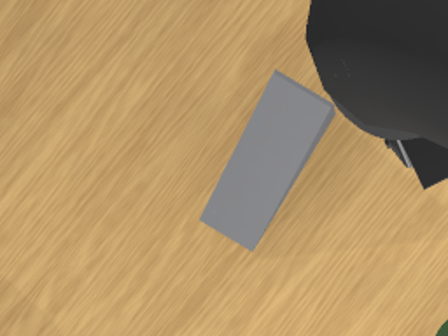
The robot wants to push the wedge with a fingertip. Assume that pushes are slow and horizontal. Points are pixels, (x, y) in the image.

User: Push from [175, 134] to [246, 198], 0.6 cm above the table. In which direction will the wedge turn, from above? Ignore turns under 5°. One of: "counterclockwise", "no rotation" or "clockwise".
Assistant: counterclockwise
